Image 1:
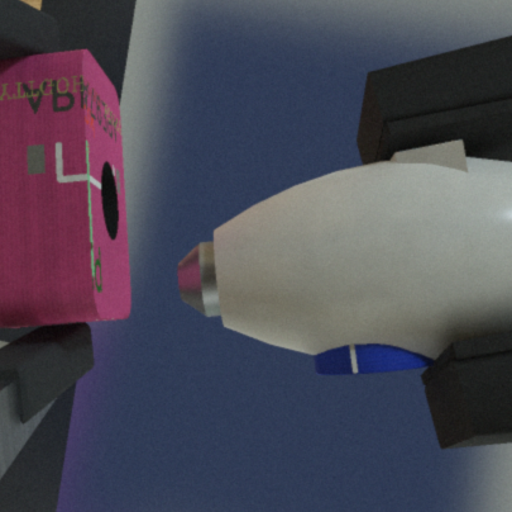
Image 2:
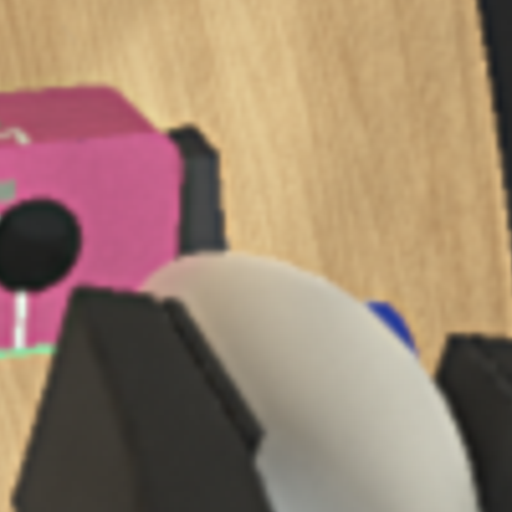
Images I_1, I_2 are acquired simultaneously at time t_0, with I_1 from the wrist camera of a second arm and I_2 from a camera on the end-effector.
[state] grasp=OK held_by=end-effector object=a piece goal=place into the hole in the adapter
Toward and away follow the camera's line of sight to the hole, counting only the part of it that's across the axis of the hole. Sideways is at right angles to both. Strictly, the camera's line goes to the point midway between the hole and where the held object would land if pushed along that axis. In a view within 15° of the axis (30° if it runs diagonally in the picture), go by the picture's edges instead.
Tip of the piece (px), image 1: (180, 281)
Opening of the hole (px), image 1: (110, 200)
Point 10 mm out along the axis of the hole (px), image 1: (181, 193)
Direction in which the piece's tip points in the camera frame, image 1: [-0.99, 0.11, 0.09]
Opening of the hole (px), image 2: (32, 246)
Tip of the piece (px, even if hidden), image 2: (171, 291)
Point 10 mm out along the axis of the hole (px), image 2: (61, 287)
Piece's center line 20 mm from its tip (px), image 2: (243, 382)
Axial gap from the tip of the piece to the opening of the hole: 9.3 mm
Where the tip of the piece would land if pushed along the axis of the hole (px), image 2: (140, 254)
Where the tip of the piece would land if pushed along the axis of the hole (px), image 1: (111, 287)

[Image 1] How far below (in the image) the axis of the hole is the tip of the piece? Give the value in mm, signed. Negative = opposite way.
11.7

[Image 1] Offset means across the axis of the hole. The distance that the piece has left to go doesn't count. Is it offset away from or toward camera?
Toward

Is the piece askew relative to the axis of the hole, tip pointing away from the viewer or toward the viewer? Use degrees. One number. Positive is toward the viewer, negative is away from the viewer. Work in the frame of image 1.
0.4

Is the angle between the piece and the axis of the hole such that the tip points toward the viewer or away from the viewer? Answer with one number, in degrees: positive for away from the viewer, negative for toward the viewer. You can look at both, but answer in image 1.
-0.4
